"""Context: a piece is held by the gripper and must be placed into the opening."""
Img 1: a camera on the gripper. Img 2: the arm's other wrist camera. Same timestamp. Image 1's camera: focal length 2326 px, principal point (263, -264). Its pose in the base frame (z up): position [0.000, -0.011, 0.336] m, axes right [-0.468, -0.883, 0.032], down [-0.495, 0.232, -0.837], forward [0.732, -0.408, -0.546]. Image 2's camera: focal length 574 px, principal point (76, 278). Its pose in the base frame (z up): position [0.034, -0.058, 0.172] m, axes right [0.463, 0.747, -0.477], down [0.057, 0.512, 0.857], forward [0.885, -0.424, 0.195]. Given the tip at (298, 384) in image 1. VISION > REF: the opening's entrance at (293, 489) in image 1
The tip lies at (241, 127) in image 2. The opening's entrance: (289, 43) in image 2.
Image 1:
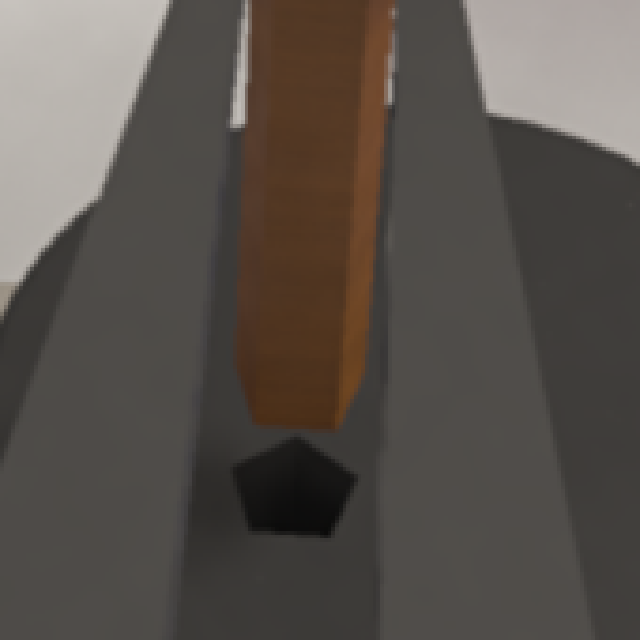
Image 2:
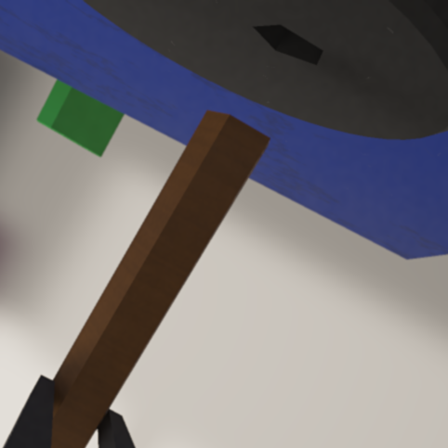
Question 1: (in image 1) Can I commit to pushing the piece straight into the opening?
Yes. It's lined up and straight, so guide it straight in.
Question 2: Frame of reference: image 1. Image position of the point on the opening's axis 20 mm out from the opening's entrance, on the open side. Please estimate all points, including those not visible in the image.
(301, 355)
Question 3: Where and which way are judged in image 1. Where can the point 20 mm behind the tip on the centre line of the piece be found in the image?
(307, 240)
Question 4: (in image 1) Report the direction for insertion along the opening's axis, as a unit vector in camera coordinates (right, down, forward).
[-0.03, 0.84, 0.55]
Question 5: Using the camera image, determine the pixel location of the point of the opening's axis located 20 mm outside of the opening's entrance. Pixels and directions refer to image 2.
(227, 148)
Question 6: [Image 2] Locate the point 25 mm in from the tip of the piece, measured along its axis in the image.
(169, 249)
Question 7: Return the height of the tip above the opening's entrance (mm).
15.7
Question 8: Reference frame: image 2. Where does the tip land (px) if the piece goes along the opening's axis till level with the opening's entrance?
(290, 44)
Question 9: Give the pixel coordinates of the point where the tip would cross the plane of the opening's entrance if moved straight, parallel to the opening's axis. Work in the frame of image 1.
(292, 489)
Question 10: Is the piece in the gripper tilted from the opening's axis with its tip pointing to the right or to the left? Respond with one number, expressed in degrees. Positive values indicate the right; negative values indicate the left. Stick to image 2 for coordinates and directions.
0.0
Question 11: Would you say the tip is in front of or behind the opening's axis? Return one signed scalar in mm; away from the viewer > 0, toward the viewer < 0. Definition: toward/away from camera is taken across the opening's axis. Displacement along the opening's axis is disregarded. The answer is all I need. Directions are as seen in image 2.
0.0
